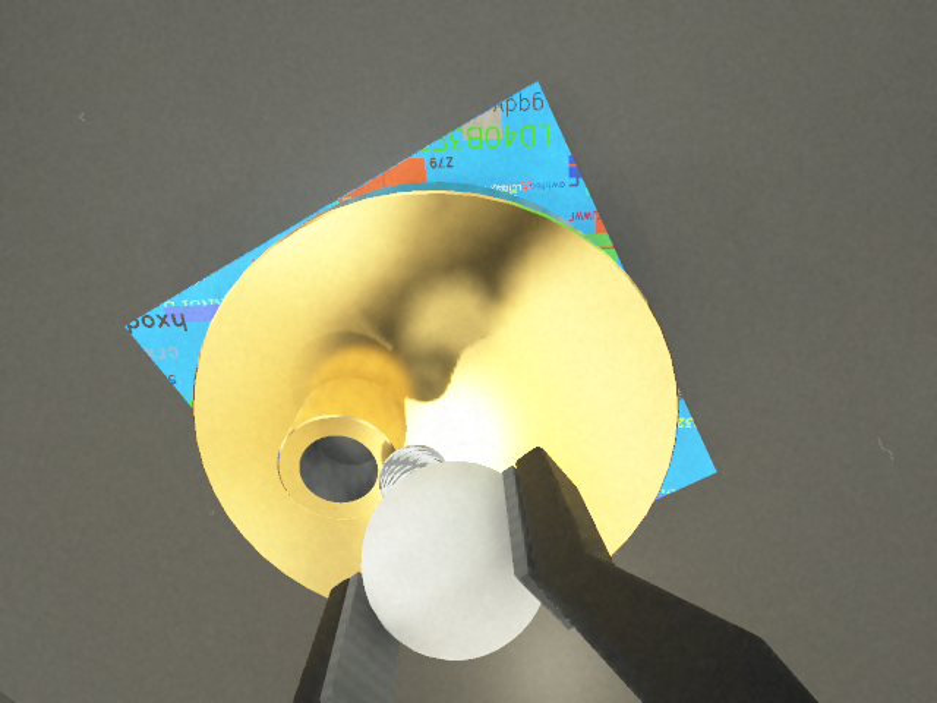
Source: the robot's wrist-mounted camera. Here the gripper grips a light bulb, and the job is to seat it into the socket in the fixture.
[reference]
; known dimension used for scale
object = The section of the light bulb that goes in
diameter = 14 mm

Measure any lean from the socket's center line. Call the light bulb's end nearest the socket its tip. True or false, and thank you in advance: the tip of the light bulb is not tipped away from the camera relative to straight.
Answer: False
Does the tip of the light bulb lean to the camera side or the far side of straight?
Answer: It leans to the far side, by 14°.
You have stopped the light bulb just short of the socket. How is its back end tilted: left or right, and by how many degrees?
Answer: Right, 13°
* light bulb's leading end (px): (413, 476)
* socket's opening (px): (338, 469)
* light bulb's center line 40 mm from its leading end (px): (476, 592)
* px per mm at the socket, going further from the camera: 4.4
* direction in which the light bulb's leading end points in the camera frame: [-0.30, -0.19, 0.93]
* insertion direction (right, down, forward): [-0.03, -0.38, 0.93]
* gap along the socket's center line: 2.2 mm
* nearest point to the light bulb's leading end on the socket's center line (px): (336, 476)
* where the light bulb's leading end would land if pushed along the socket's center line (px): (413, 470)
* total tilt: 19 deg
